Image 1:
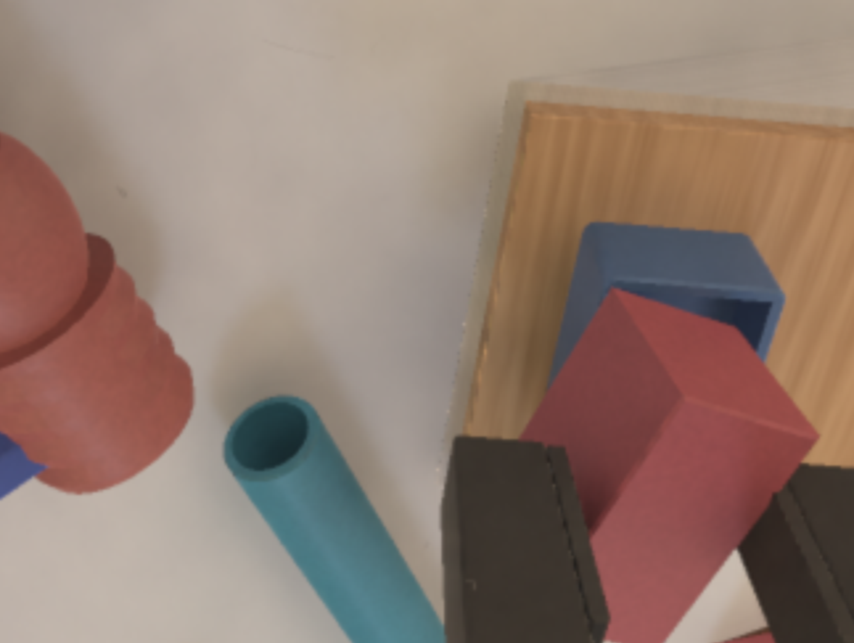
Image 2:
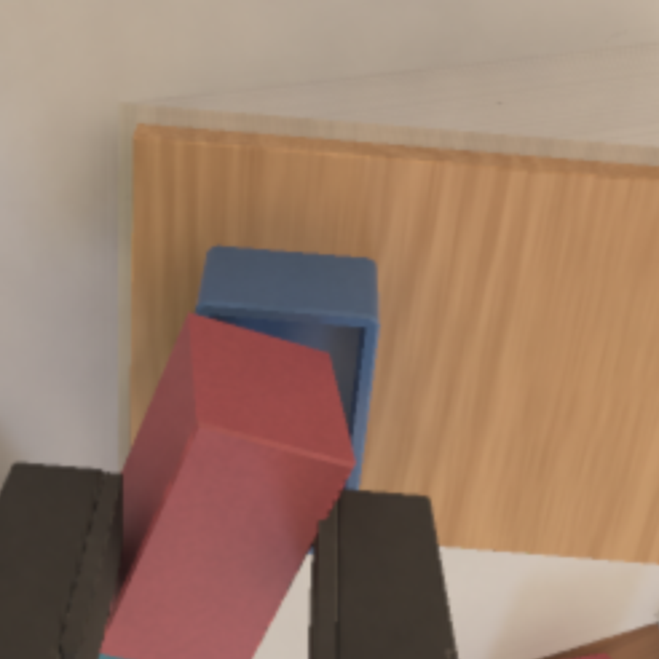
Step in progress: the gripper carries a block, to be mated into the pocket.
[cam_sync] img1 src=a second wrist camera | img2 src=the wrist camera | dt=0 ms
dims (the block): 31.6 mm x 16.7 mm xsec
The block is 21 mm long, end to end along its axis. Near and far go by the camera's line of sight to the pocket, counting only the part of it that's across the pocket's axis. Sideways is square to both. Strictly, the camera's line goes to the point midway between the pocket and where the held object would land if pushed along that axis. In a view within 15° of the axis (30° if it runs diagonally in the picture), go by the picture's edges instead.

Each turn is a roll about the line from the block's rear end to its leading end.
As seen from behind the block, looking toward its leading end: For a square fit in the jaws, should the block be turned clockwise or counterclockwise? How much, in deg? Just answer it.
Counterclockwise, 18°

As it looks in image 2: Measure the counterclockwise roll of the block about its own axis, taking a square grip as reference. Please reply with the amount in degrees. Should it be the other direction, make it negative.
-18
